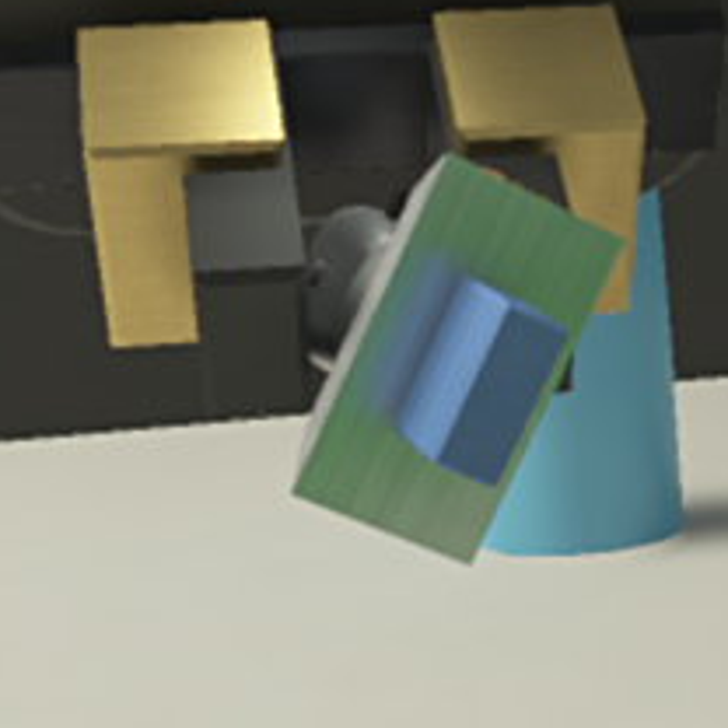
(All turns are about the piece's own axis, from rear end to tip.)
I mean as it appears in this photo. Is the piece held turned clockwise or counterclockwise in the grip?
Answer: clockwise
